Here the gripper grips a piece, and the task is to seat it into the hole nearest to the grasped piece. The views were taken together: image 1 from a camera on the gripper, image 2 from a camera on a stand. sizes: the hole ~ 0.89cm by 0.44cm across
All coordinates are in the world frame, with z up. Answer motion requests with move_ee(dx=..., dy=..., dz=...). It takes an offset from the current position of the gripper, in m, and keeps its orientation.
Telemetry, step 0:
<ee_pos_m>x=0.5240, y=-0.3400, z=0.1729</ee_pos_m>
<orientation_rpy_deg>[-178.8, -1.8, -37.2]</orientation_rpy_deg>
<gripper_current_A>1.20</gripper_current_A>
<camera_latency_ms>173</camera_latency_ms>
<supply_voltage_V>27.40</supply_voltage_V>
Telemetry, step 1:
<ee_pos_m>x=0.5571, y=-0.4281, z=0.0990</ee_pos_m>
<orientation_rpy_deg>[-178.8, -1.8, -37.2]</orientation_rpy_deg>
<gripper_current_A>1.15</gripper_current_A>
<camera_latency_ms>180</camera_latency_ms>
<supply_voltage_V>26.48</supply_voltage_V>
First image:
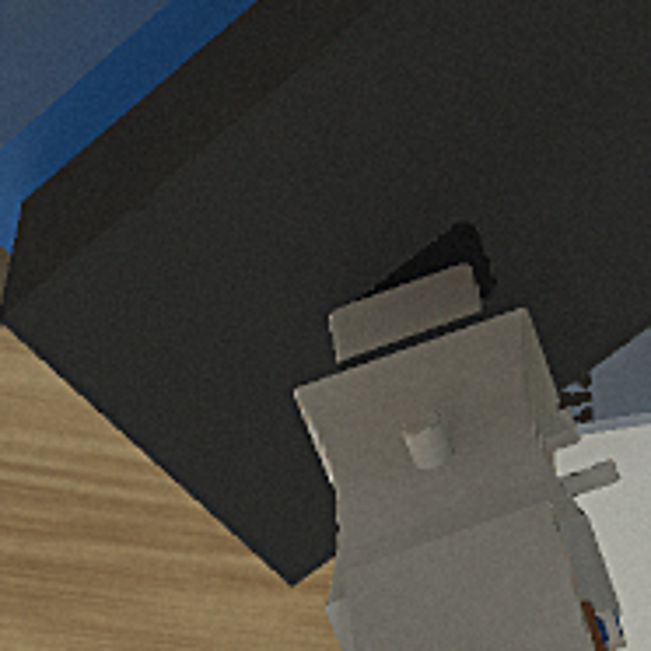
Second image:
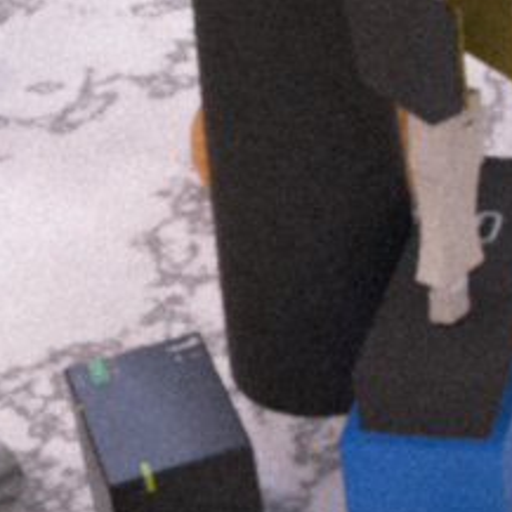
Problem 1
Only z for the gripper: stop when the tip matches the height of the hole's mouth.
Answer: move_ee(dx=0.0000, dy=0.0000, dz=-0.0007)
